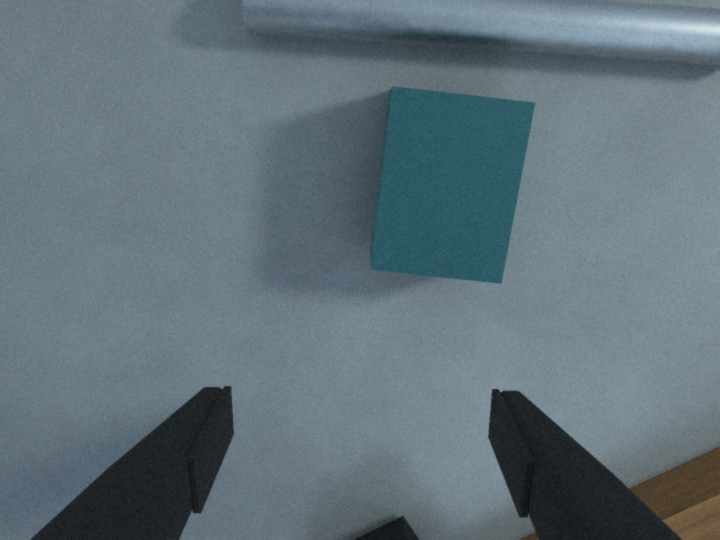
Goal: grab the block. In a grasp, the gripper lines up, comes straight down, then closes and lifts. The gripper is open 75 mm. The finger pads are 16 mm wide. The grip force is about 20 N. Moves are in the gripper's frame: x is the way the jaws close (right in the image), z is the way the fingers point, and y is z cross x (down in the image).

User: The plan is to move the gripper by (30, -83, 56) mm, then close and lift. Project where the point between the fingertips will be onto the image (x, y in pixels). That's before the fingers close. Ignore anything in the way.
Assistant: (450, 119)

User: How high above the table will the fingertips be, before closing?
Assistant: 12 mm

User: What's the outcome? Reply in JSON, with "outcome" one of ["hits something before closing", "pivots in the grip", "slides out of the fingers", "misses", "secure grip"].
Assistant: {"outcome": "secure grip"}

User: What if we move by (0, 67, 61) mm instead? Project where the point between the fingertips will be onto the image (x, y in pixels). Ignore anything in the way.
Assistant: (360, 475)

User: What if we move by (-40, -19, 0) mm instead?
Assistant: (221, 349)

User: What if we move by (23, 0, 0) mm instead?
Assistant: (438, 412)

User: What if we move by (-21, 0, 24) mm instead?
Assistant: (297, 372)

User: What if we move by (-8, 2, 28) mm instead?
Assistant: (337, 375)

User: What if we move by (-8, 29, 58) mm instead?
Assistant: (341, 401)

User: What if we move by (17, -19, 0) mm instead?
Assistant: (422, 352)

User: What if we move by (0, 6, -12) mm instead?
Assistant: (360, 453)
